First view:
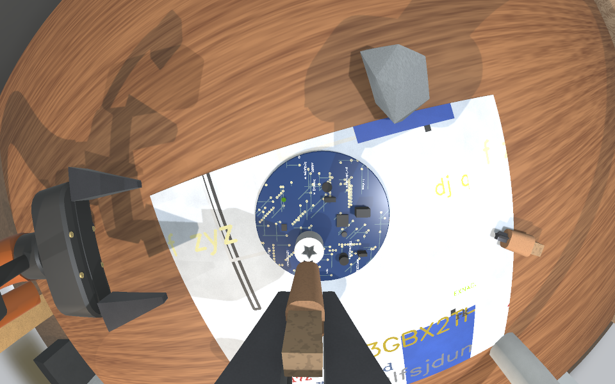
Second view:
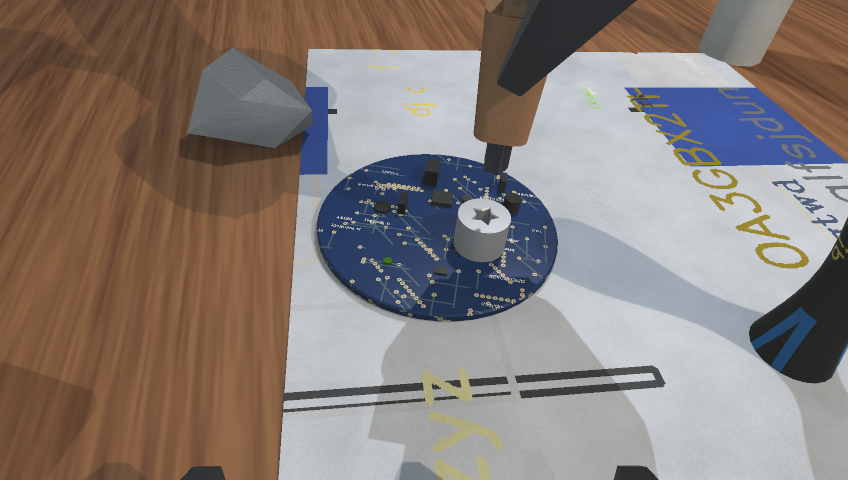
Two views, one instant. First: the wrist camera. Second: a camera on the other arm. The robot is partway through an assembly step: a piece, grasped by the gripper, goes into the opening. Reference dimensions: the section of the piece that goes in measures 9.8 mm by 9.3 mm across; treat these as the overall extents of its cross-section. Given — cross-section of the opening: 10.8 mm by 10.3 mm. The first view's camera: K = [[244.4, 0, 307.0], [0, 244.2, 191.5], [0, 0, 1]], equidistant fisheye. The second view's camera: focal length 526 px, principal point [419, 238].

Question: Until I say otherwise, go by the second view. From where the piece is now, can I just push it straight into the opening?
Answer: Yes. It's lined up and straight, so push it straight in.
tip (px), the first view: [308, 265]
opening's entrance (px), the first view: [309, 251]
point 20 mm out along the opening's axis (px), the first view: [308, 262]
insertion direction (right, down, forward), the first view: [0.03, -0.15, 0.99]
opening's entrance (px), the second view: [484, 215]
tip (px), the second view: [493, 169]
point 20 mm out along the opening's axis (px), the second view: [492, 176]
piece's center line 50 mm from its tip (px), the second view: [518, 41]
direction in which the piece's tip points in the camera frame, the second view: [-0.06, 0.73, 0.68]
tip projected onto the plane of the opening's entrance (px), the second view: [484, 215]
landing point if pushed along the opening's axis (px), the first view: [309, 251]
